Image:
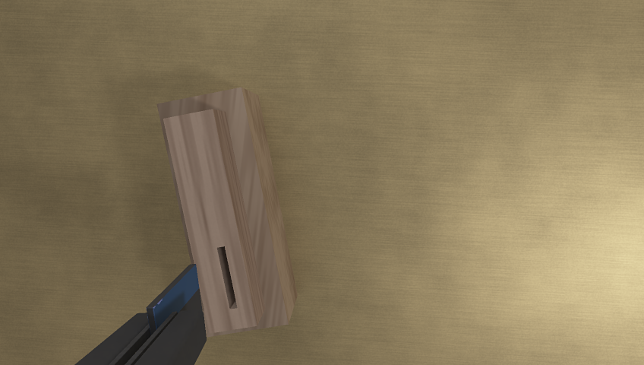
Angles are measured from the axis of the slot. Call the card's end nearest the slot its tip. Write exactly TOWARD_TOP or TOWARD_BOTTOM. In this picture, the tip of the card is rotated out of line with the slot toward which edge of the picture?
TOWARD_TOP
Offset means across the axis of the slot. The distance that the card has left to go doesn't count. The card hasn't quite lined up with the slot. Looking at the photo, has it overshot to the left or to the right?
It has overshot to the left.
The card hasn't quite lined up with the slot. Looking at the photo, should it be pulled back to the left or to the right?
It should be pulled back to the right.
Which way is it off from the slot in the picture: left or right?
Left
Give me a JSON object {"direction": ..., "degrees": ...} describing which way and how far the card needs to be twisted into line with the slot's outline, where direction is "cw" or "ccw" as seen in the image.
{"direction": "ccw", "degrees": 6}
